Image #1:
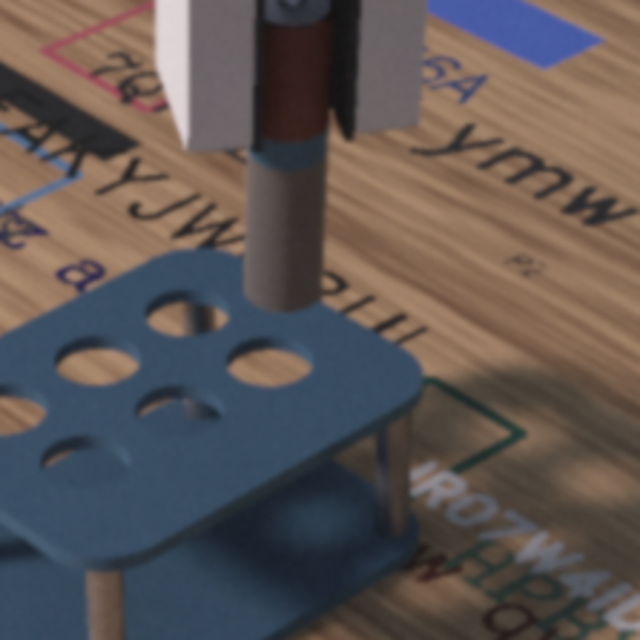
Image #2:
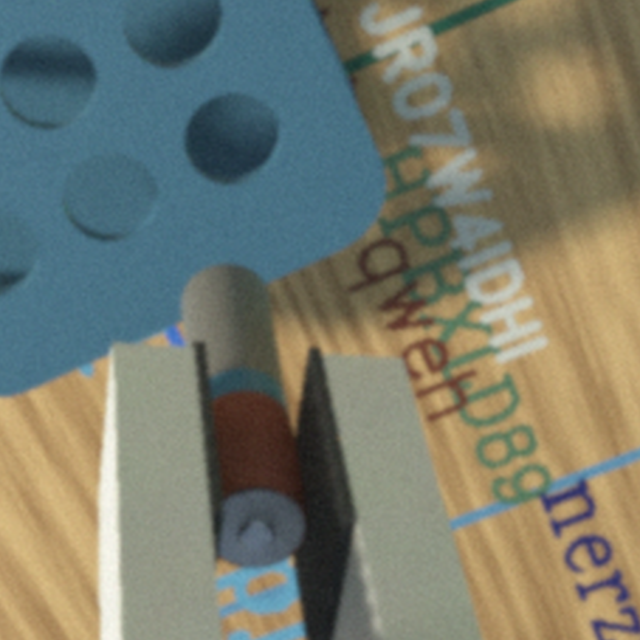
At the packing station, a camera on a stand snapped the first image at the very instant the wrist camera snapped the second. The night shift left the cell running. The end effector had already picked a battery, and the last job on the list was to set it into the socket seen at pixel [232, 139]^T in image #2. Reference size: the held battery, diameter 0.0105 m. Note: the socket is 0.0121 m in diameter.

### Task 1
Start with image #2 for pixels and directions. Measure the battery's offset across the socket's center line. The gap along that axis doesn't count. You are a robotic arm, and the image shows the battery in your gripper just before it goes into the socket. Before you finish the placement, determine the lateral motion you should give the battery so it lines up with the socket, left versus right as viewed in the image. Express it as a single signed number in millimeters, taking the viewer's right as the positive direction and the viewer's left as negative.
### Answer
+4 mm
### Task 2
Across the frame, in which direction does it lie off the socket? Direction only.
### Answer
left
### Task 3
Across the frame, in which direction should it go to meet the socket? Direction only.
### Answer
right
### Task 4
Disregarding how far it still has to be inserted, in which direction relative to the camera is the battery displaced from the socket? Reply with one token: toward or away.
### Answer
away
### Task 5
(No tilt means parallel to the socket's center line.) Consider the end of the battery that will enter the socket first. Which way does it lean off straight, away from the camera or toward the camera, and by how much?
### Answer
Toward the camera, 4°
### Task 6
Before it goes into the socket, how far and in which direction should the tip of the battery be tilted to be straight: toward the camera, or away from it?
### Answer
4° away from the camera
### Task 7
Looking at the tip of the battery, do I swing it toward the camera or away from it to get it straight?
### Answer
Away
